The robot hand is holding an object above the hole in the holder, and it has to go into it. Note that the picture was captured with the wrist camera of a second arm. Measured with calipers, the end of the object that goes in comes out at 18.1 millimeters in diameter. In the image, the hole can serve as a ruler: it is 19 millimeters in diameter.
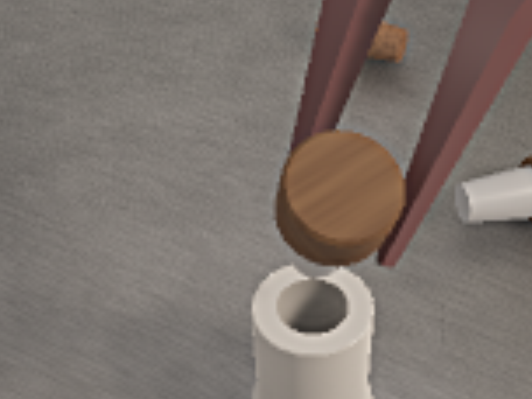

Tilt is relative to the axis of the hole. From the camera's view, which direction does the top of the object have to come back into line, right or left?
Left
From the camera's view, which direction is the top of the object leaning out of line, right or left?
Right
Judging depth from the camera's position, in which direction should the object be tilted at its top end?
Away from the camera's position
